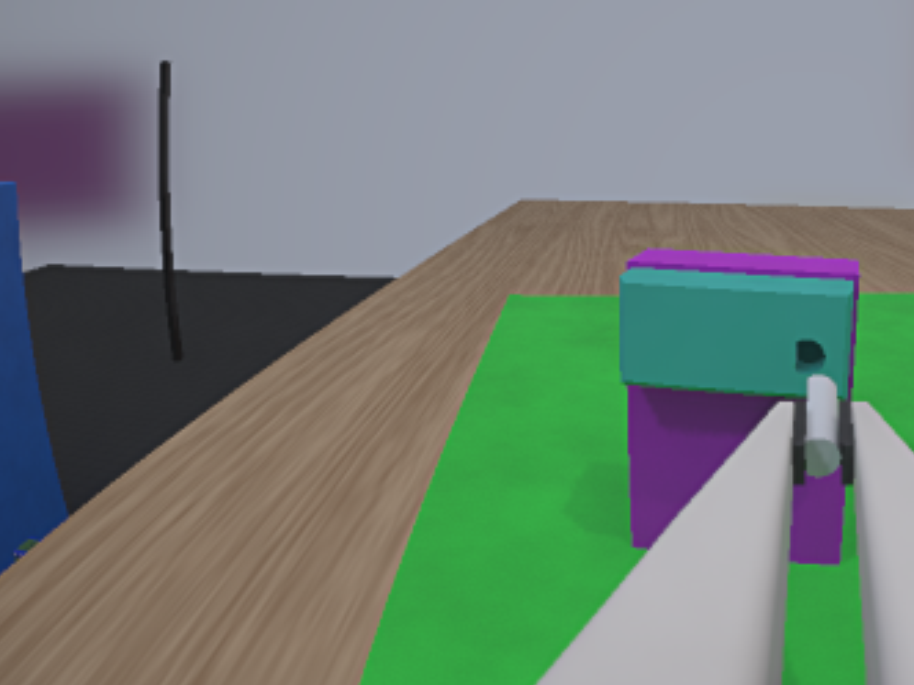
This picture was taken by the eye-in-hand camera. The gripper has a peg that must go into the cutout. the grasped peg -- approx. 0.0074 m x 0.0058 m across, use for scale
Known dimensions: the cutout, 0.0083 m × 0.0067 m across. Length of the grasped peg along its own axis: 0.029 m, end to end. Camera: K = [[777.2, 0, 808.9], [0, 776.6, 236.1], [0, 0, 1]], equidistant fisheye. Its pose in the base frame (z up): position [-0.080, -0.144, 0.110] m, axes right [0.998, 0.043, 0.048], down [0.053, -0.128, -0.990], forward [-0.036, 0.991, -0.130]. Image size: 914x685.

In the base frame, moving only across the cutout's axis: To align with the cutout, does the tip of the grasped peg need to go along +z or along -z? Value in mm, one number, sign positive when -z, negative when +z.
-2
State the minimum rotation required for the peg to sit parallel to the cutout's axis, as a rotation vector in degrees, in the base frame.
[-4, 0, -2]
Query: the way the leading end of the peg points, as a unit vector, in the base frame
[-0.03, 1.00, 0.07]
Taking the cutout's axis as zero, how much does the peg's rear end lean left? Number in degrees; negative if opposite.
-2
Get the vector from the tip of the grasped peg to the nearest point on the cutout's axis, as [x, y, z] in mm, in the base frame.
[-3.4, 0.0, 1.9]
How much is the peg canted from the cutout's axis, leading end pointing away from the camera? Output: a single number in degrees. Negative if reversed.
-4
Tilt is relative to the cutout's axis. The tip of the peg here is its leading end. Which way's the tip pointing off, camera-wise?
Toward the camera.
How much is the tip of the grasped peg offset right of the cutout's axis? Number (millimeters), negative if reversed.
4
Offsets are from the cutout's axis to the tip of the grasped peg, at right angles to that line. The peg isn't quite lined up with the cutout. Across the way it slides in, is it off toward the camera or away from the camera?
away
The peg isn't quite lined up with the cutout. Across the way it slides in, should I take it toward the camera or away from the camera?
toward
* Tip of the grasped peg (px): [818, 392]
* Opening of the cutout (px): [806, 357]
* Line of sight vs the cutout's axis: 16 degrees
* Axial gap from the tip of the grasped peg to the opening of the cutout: 18 mm
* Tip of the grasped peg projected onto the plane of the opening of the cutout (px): [821, 366]
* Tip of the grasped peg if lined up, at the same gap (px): [802, 382]
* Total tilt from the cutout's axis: 4 degrees
